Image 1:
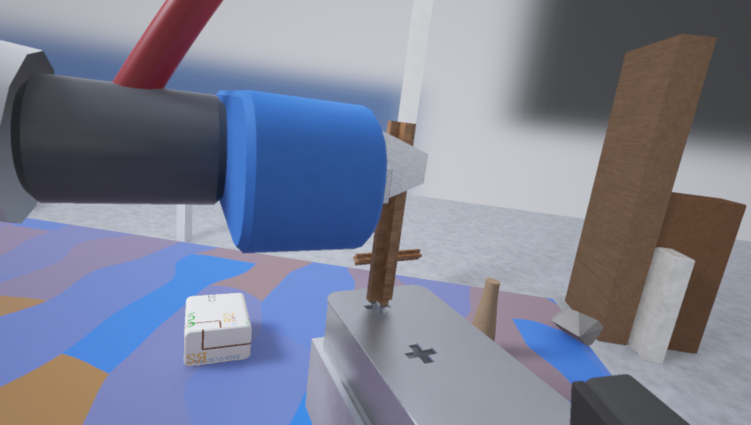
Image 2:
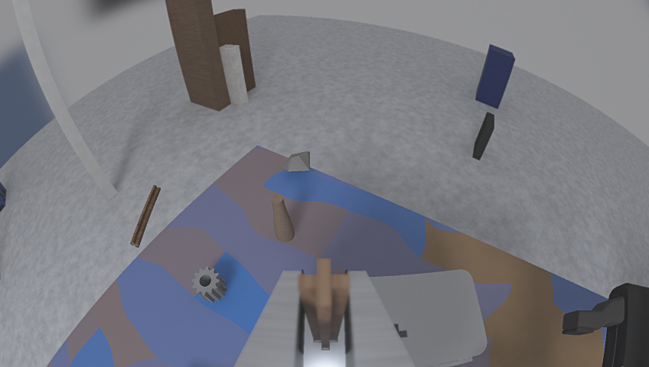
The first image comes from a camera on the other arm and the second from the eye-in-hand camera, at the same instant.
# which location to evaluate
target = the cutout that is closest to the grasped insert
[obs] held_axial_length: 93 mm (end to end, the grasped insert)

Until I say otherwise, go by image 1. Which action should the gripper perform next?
It's lined up and straight, so slide it straight in.
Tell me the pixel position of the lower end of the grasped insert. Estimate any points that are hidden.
(379, 299)
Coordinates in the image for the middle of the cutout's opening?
(378, 306)
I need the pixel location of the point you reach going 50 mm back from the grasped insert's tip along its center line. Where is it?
(391, 208)
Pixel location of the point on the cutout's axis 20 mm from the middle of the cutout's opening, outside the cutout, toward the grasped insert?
(382, 271)
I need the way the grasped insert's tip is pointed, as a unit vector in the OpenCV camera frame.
[-0.12, 0.97, 0.22]
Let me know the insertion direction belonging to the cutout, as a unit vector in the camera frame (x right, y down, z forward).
[-0.12, 0.97, 0.22]
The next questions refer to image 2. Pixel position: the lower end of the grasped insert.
(325, 337)
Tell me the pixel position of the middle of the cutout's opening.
(325, 338)
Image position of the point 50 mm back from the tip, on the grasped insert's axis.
(324, 318)
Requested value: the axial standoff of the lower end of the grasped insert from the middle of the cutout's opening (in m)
0.004 m
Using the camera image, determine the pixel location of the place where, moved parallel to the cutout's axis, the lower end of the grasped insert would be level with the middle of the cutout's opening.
(325, 338)
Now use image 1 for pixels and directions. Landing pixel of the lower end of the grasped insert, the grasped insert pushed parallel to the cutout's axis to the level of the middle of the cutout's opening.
(378, 306)
